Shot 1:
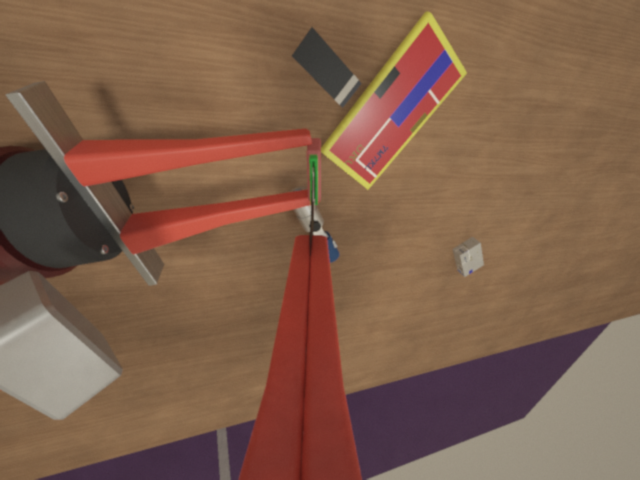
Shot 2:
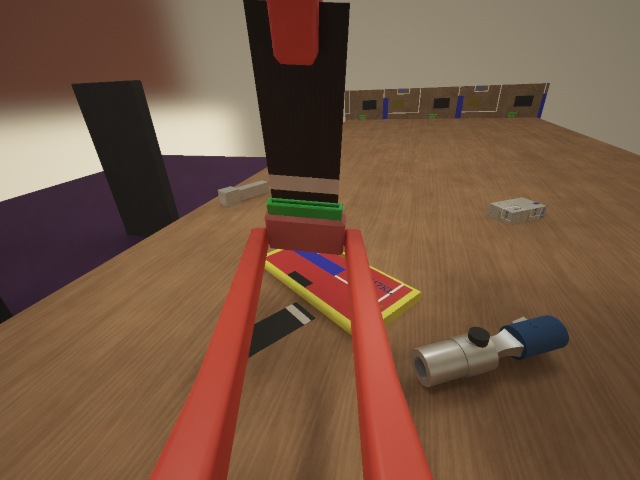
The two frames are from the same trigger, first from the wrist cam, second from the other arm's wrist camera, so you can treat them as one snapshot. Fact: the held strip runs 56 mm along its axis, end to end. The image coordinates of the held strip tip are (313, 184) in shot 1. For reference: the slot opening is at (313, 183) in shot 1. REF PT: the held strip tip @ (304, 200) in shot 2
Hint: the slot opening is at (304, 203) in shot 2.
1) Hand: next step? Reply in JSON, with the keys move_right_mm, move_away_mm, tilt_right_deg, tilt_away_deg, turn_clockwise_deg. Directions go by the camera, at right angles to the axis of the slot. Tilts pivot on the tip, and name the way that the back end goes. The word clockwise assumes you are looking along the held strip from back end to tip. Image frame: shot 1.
{"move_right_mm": 0.0, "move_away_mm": 0.0, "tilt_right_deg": 0, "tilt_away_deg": 0, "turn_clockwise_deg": 0}
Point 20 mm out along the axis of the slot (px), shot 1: (312, 205)
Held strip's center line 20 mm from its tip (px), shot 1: (312, 206)
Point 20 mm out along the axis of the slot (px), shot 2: (302, 154)
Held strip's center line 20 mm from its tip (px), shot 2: (302, 149)
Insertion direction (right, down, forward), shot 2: [0.00, 0.67, 0.74]
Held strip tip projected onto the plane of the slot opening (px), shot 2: (304, 203)
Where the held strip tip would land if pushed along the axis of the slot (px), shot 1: (313, 183)
